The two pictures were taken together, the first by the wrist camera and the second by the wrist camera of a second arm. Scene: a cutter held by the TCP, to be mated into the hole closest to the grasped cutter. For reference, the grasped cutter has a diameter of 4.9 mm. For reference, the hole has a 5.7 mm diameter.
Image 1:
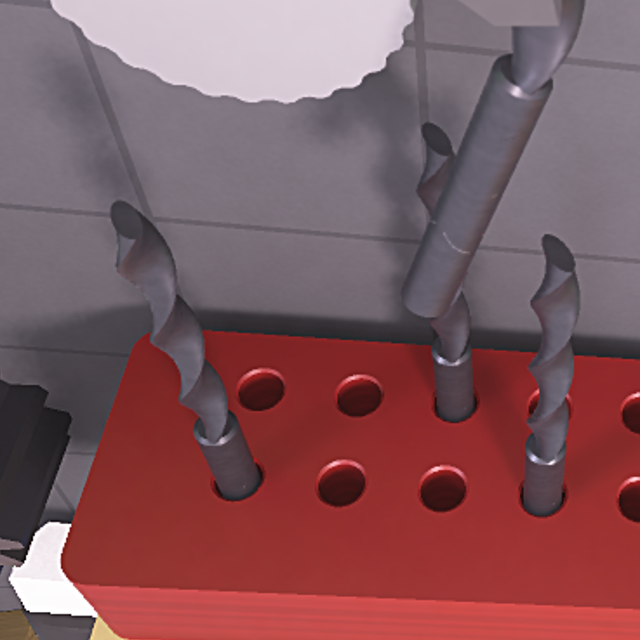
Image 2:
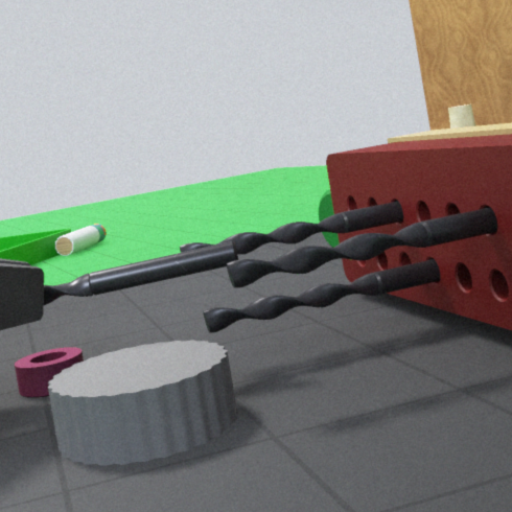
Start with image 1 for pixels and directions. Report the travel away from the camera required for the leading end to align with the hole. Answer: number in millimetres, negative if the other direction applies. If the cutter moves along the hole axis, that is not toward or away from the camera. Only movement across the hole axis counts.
0
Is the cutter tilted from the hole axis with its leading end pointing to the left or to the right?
Left
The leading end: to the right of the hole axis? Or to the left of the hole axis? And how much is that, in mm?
0 mm
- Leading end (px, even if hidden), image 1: (425, 299)
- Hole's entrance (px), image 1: (443, 488)
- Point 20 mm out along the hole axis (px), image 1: (435, 413)
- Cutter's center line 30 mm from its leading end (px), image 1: (519, 84)
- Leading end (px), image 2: (236, 252)
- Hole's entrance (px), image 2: (423, 214)
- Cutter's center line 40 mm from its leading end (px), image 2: (50, 292)
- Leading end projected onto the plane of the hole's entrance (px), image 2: (422, 213)
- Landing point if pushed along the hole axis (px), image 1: (444, 489)
